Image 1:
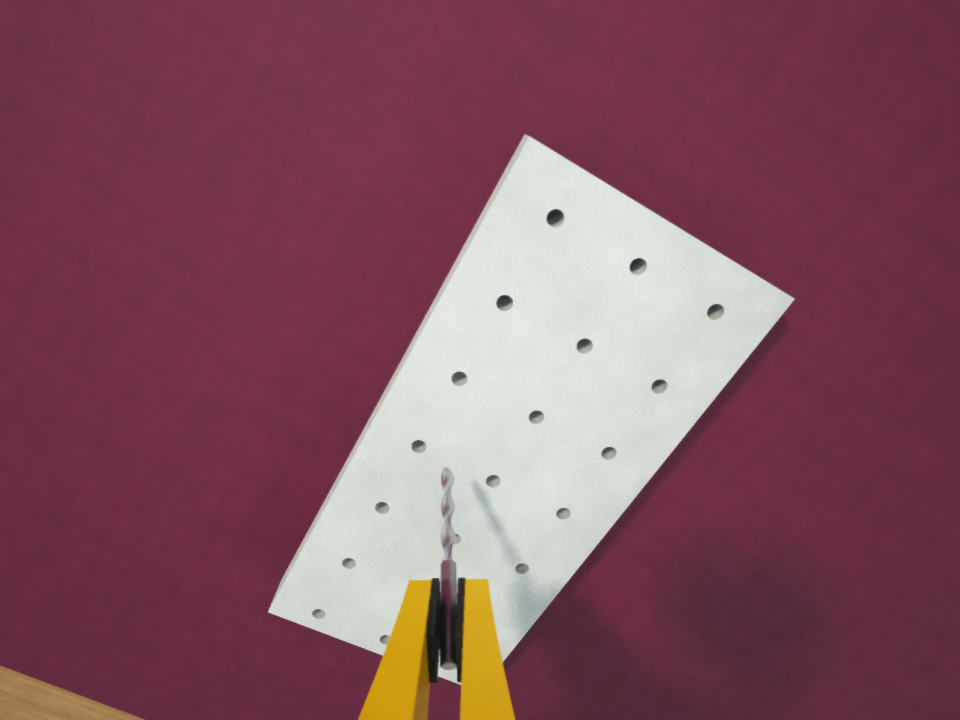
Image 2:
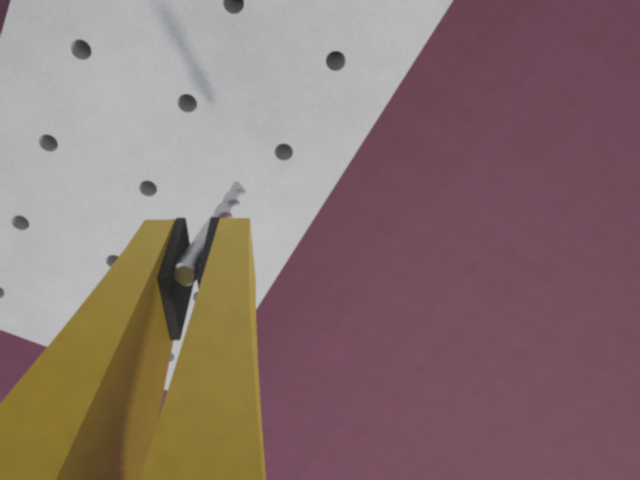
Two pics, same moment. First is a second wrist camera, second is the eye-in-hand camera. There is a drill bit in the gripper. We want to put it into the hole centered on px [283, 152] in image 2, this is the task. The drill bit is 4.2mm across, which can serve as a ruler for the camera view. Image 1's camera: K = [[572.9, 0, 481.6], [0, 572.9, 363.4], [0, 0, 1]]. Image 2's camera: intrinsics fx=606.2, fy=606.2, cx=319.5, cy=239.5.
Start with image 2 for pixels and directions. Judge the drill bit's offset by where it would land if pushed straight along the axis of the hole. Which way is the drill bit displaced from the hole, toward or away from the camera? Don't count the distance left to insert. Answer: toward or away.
away

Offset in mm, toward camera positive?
-4.1 mm

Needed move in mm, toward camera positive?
4.1 mm

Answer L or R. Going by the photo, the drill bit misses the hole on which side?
L

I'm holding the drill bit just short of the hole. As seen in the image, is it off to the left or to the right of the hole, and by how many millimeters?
To the left, 10.1 mm

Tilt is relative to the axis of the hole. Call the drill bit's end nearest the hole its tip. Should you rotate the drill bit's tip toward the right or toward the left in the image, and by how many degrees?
Toward the left, 5°

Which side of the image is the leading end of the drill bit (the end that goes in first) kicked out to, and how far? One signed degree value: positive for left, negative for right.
-5°

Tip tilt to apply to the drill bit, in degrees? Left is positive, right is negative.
+5°

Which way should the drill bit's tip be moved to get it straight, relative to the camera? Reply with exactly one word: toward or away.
toward
